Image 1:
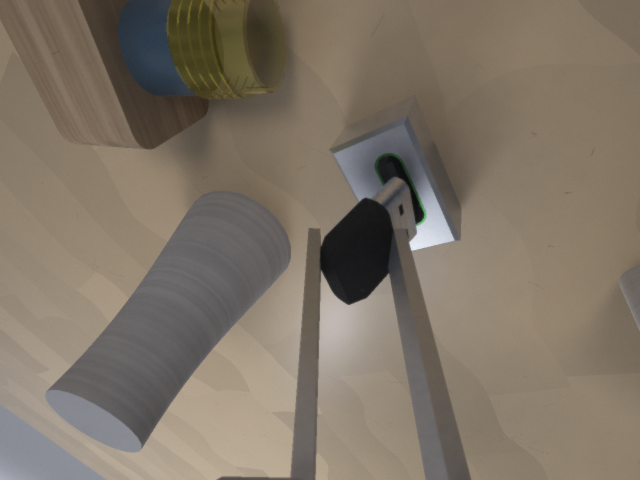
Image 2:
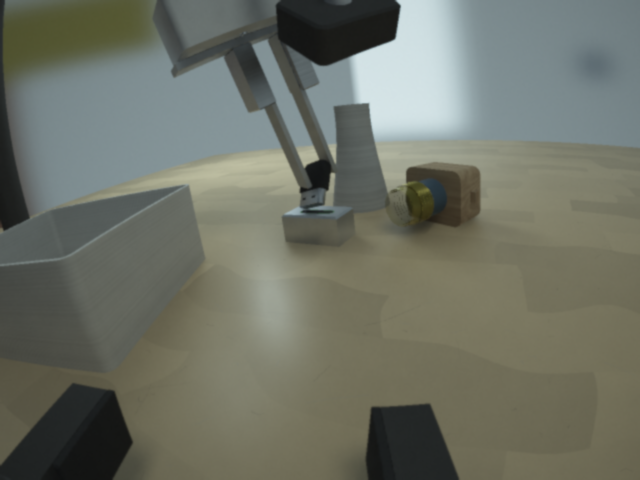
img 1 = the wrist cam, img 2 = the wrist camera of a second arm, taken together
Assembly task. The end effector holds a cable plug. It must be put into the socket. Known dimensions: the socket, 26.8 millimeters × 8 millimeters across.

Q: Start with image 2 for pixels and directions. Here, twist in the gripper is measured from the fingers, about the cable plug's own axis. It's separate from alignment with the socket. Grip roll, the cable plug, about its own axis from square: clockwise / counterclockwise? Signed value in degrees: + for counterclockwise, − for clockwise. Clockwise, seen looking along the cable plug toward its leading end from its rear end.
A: 22

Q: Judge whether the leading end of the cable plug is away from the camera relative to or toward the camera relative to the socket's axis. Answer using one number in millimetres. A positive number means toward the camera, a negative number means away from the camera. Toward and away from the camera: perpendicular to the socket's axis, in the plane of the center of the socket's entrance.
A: -1.9

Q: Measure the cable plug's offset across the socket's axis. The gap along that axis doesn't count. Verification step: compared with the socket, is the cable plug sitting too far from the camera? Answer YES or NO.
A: YES

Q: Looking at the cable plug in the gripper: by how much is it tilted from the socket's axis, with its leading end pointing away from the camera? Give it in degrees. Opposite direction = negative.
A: -31

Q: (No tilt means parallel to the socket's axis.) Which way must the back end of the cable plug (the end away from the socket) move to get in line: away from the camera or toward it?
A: Toward it

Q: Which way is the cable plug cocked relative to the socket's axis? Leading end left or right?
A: left

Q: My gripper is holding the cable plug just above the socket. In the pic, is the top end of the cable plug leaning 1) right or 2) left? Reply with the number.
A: 1

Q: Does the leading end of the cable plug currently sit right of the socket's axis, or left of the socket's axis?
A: left

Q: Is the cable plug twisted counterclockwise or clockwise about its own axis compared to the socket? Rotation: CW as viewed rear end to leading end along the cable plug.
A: clockwise

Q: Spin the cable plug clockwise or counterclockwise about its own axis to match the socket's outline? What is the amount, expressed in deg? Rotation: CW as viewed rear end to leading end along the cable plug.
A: counterclockwise, 21 degrees
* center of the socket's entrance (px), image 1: (401, 191)
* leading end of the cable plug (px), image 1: (404, 207)
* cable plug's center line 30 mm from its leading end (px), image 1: (343, 272)
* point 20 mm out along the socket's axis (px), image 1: (391, 225)
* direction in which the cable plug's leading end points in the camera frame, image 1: [0.68, -0.67, 0.31]
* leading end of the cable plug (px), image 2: (311, 206)
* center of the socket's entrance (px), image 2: (316, 211)
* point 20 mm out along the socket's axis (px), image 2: (313, 185)
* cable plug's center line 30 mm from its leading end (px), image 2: (316, 169)
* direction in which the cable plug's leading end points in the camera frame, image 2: [-0.12, 0.97, -0.19]
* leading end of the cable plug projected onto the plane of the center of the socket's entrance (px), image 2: (312, 211)
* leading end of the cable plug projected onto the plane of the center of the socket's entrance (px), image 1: (406, 200)

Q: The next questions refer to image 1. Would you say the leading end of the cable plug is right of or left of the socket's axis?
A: right
